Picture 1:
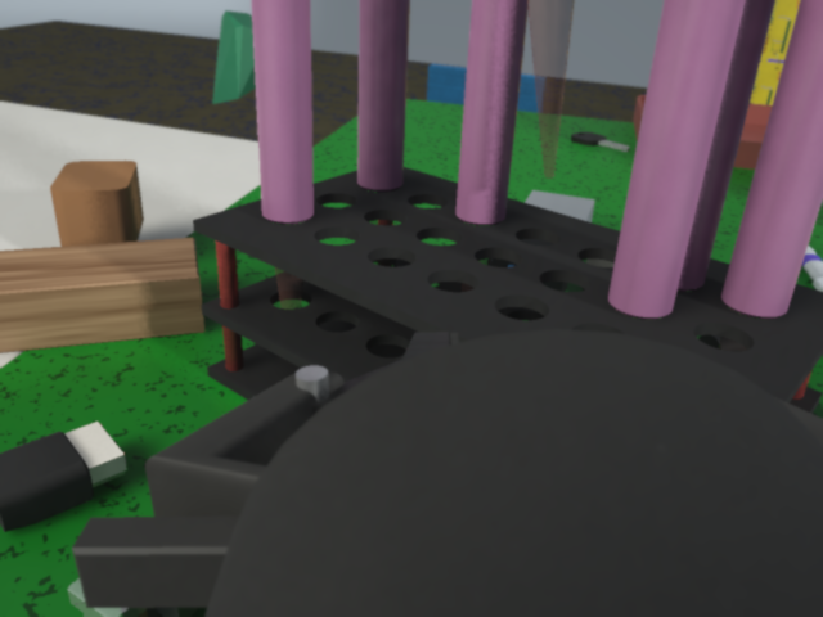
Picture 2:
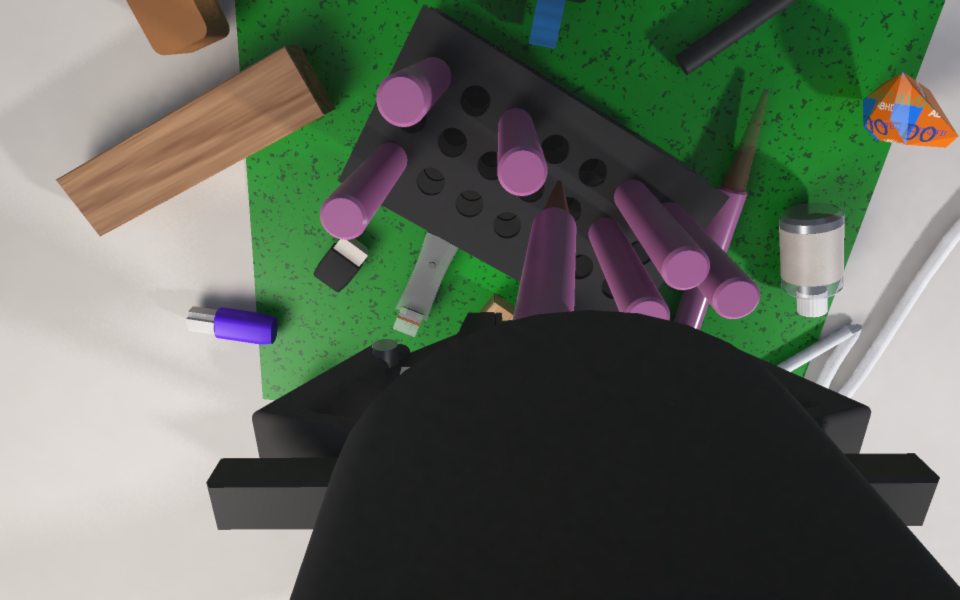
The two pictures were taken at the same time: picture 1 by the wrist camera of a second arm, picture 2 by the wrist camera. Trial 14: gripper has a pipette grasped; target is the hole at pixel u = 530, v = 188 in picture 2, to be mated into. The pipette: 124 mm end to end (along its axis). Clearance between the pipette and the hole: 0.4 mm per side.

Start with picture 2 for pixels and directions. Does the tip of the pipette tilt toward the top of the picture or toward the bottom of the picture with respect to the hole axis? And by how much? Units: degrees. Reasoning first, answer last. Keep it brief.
Tip at (559,183)
50 mm back along its center line: (553,234)
If it were straight, that would be at (574,224)
The difference has a component of 10.3 px toward the bottom of the picture
At about 3.25 px/mm, that's 10.3 / 3.25 = 3.2 mm
Its tail end leans asin(3.2 / 50) = 4° that way, so its tip points toward the top of the picture
Final answer: 4° up

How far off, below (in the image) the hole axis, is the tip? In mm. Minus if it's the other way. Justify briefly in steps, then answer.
Tip at (559,183), hole at (530,188)
Gap along the axis ≈ 18.9 mm
Pushed straight in, it lands at (555,171)
Its miss has a component of 17.2 px toward the top of the picture
Scale that way ≈ 2.47 px/mm
Offset = 17.2 / 2.47 = 7.0 mm
Final answer: -7.0

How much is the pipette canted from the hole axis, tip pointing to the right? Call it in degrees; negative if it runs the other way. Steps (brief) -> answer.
Tip at (559,183)
50 mm back along its center line: (553,234)
If it were straight, that would be at (574,224)
The difference has a component of 20.4 px to the left
At about 3.41 px/mm, that's 20.4 / 3.41 = 6.0 mm
Its tail end leans asin(6.0 / 50) = 7° that way, so its tip points to the right
Final answer: 7
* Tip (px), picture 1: (549,176)
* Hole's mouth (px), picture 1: (498,257)
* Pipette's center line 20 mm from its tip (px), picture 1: (549,90)
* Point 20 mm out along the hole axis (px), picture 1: (507,176)
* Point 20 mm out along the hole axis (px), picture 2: (532,202)
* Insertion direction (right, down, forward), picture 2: [0.04, -0.41, 0.91]
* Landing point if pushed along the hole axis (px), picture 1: (539,250)

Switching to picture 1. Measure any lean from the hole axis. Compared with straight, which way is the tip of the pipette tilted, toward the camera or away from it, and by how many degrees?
Away from the camera, 4°

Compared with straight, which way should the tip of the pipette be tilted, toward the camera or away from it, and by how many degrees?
Toward the camera, 4°
